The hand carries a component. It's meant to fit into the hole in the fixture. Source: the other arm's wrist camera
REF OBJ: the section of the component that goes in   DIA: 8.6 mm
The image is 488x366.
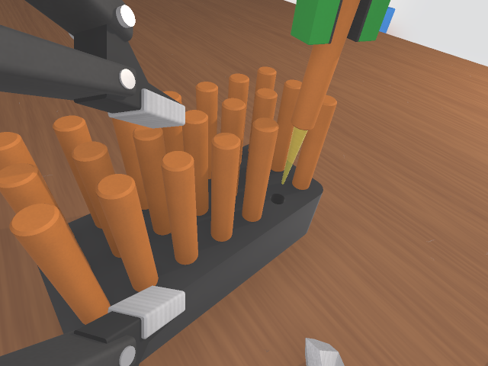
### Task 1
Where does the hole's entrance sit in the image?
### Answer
[277, 198]
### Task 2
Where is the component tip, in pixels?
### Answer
[282, 183]
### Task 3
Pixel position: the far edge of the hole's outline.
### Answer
[278, 193]
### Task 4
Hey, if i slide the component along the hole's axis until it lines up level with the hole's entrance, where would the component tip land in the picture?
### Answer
[277, 203]
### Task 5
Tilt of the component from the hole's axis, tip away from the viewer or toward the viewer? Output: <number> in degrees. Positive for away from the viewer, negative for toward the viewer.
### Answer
-3
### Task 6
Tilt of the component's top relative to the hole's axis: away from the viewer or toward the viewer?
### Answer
away
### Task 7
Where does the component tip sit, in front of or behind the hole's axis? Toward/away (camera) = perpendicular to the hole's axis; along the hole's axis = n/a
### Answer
in front
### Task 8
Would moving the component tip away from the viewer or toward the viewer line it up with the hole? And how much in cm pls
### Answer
0.5 cm away
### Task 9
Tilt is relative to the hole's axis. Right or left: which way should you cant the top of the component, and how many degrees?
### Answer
Left, 4 degrees
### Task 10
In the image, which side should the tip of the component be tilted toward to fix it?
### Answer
Right
